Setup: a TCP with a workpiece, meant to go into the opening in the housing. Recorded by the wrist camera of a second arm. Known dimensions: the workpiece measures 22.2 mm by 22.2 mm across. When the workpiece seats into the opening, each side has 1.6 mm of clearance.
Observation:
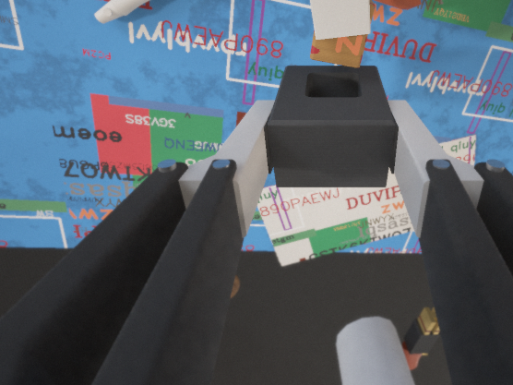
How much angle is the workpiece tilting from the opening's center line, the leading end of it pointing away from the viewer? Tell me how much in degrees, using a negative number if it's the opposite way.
-3
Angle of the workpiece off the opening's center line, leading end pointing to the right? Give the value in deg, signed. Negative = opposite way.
-11
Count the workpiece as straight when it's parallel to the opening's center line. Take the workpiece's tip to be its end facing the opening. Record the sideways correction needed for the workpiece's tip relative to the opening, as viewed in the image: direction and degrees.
Right, 11°
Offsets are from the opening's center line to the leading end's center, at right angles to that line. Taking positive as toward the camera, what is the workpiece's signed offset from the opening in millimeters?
-7.1 mm
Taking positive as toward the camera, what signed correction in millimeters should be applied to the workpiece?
+7.1 mm
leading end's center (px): (334,56)
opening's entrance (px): (333,83)
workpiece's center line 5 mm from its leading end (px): (336,45)
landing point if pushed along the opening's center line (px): (334,77)
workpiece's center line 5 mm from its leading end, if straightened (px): (334,45)
